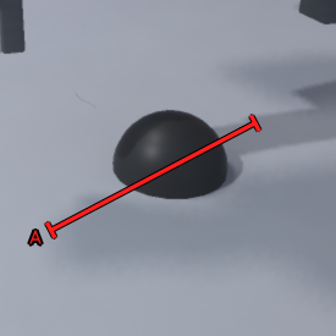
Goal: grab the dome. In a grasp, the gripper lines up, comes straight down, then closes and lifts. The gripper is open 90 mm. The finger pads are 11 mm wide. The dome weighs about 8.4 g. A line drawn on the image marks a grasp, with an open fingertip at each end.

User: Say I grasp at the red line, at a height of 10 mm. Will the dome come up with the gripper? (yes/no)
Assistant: no
